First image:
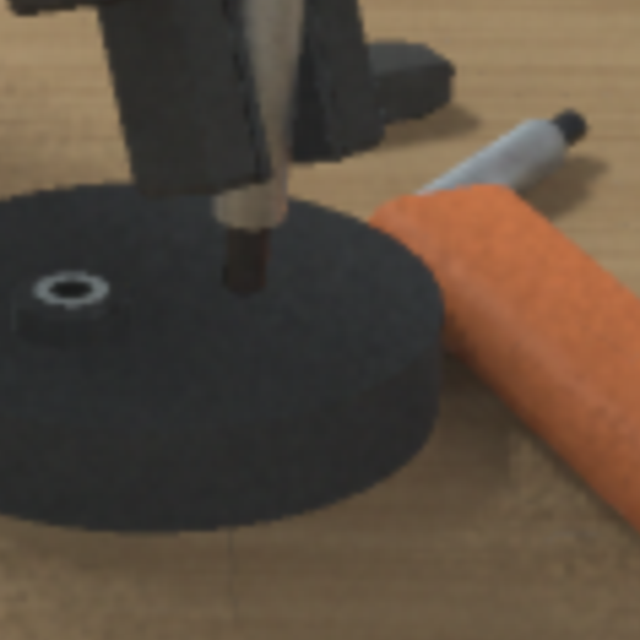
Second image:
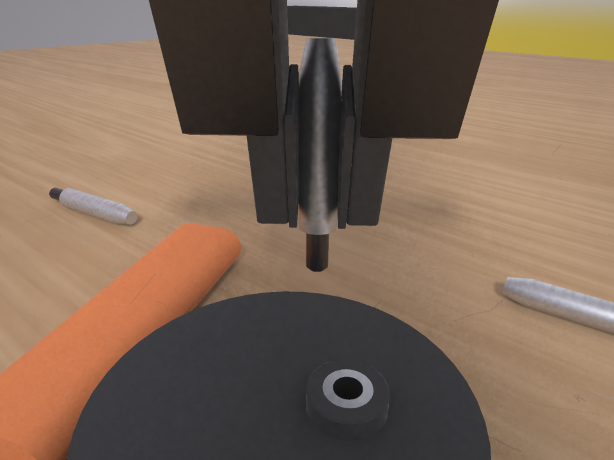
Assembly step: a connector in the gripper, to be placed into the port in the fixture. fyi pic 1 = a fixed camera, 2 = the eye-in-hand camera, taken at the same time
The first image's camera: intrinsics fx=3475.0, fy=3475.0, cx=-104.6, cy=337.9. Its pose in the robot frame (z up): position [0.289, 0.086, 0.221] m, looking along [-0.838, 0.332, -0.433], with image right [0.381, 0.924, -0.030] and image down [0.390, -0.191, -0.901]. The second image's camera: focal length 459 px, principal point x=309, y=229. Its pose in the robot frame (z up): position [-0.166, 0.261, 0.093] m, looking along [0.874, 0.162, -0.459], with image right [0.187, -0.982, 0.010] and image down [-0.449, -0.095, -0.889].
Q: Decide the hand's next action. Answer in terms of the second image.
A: Swing the connector's back end 5° toward the viewer, pivoting on its tip. Move the connector 8 mm to the right and 29 mm toward the viewer. Then push it straight in.
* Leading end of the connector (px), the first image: x=243, y=288
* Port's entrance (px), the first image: x=71, y=289
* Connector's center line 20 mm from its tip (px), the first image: x=254, y=149
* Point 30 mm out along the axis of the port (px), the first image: x=69, y=83
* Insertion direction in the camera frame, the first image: [0.03, 0.90, 0.43]
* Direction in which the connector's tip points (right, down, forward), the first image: [-0.02, 0.87, 0.50]
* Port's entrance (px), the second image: x=347, y=388
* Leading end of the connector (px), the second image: x=317, y=268
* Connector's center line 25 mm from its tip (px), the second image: x=318, y=170
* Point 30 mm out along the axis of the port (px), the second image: x=356, y=259
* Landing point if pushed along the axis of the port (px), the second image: x=316, y=299
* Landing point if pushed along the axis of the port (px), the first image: x=242, y=355
